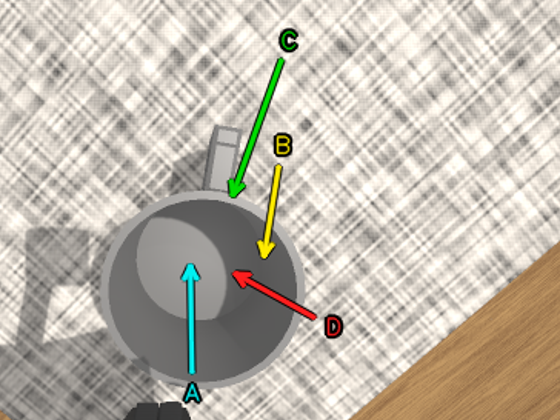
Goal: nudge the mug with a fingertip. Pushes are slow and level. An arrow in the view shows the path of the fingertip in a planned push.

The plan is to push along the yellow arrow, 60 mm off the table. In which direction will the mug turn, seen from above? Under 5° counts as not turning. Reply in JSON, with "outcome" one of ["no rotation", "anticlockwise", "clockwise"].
{"outcome": "clockwise"}
